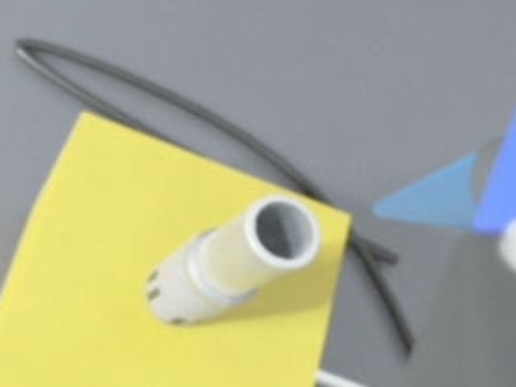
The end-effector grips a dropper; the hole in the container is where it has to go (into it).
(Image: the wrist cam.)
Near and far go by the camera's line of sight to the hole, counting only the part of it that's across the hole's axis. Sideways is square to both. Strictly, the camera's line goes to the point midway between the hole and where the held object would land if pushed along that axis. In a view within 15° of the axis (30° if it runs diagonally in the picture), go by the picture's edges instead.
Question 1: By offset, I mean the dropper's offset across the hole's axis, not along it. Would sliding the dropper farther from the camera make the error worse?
No

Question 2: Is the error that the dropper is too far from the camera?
No

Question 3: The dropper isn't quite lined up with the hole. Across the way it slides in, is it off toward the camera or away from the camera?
toward

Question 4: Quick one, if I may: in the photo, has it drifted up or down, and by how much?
Down, 4.9 mm

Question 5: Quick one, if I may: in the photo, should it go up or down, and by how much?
Up, 4.9 mm

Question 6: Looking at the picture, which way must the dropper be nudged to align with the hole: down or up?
Up

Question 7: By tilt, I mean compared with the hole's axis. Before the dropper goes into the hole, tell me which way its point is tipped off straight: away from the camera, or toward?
Away

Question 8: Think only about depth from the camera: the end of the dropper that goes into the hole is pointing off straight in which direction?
Away from the camera

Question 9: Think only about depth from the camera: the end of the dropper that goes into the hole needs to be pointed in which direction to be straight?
Toward the camera

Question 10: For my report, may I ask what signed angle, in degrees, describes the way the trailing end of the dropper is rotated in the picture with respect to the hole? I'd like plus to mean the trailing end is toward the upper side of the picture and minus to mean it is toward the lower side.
-9°

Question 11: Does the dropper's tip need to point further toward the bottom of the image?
Yes
